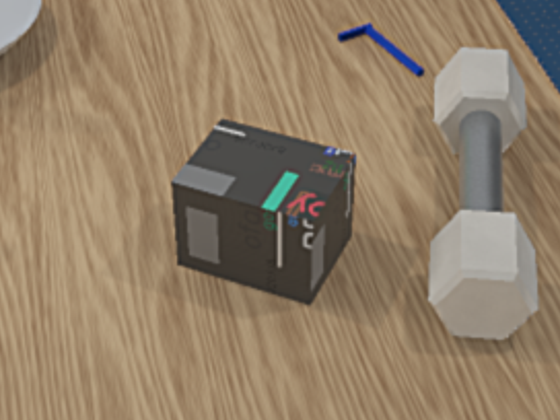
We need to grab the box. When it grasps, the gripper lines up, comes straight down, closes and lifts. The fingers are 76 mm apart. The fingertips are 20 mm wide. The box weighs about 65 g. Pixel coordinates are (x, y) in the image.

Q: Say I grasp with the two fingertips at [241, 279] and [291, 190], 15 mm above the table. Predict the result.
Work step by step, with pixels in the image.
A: Way in: clear.
The fingers overlap it by 42 mm from their tips.
Width at the pads: 59 mm
Once gripped, the pads press on it head-on.
Weight: about 65 g
Center of mass: [265, 210], 2 mm horizontally from the middle of where it's gripped
The pads can hold that.
Answer: It's held firmly, and lifts cleanly.
